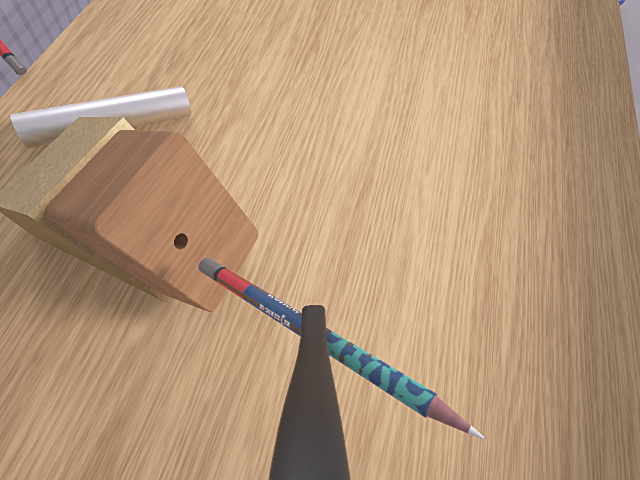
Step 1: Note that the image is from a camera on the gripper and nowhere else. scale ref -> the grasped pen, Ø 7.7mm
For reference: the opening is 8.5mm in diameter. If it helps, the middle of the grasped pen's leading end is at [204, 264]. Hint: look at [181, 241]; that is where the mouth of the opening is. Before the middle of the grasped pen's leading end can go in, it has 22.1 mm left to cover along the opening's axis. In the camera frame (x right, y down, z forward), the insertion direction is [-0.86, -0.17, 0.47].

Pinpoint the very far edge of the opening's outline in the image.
[187, 243]
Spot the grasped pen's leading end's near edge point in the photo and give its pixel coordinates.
[199, 262]
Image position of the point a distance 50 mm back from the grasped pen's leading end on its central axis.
[278, 310]
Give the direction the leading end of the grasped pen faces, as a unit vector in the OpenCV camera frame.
[-0.77, -0.33, 0.54]
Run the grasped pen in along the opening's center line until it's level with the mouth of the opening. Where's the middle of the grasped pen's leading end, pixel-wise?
[173, 255]
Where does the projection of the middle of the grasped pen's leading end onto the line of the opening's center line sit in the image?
[211, 249]
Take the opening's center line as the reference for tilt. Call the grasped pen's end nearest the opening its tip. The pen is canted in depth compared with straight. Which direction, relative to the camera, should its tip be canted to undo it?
Toward the camera
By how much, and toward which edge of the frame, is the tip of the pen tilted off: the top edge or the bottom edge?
10.5° toward the top edge
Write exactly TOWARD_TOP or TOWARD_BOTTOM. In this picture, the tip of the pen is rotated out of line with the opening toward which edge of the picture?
TOWARD_TOP
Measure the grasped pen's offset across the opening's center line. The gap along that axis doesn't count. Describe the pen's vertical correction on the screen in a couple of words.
Move it up
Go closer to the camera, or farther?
Farther.
